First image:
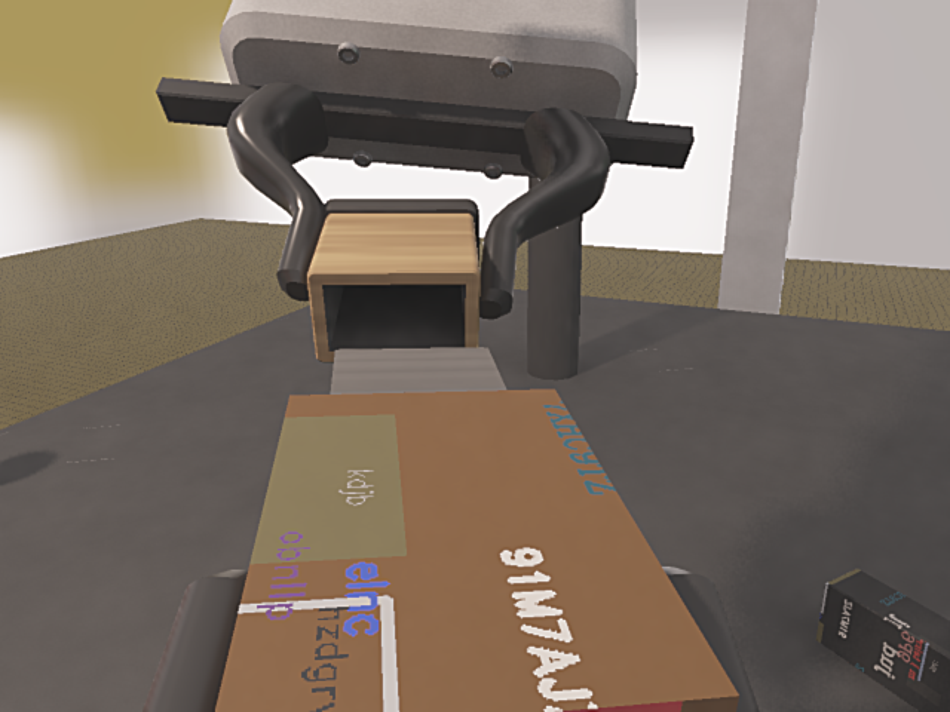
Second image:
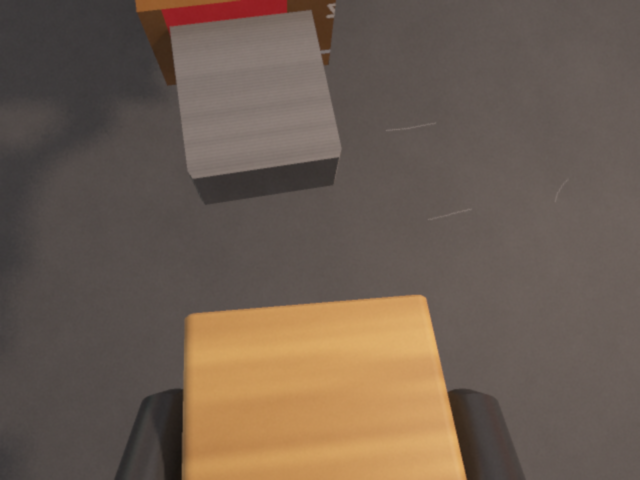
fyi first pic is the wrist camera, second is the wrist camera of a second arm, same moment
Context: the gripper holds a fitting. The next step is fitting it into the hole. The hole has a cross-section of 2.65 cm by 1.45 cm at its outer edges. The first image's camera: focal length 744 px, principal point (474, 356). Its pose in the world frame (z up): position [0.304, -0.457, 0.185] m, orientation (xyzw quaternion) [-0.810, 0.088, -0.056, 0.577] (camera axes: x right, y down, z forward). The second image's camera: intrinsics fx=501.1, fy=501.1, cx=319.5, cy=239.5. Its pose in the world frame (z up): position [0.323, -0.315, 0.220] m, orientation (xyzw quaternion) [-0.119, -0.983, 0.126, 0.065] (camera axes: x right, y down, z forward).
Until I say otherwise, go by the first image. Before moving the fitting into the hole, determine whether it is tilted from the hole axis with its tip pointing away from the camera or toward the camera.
Away

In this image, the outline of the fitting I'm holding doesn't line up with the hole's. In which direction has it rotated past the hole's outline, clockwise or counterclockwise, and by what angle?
Clockwise, 2°.

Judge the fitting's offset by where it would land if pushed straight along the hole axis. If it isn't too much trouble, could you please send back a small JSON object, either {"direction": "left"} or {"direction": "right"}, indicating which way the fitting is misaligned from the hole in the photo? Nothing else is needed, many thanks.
{"direction": "right"}

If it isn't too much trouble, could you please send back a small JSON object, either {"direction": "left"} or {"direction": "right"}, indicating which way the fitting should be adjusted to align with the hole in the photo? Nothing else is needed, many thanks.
{"direction": "left"}

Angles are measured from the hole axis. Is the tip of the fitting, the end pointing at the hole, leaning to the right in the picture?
No

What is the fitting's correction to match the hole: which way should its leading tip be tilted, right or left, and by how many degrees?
Right, 4 degrees

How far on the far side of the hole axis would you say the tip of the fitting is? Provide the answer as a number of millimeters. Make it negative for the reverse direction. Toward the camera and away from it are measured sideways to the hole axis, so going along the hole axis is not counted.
-2.5

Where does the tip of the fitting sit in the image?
(412, 381)

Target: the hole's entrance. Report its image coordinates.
(395, 318)

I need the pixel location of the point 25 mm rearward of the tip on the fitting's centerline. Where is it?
(423, 455)

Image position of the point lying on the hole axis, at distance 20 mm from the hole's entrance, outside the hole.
(390, 377)

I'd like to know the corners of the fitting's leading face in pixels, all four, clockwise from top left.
(339, 349), (483, 347), (480, 411), (341, 415)

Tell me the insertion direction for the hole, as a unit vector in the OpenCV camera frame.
[-0.05, -0.53, 0.85]

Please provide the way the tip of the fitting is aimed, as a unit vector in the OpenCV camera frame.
[-0.14, -0.35, 0.93]

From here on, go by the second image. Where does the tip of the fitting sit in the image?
(268, 182)

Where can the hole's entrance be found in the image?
(305, 327)

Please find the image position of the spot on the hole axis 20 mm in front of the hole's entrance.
(294, 211)

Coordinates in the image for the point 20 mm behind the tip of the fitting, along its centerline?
(250, 78)

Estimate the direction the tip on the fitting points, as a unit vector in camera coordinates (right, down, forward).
[0.18, 0.94, -0.27]

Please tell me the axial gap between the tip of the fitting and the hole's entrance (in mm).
24.6

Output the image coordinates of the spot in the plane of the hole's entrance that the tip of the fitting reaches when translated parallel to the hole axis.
(279, 324)

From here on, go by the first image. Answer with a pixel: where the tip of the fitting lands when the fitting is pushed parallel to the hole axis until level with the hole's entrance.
(415, 308)

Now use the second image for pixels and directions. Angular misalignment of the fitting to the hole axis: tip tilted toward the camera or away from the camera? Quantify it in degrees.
12 degrees away

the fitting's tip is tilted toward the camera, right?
no

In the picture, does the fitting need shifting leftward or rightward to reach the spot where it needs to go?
It needs shifting rightward.

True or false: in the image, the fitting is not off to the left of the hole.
False
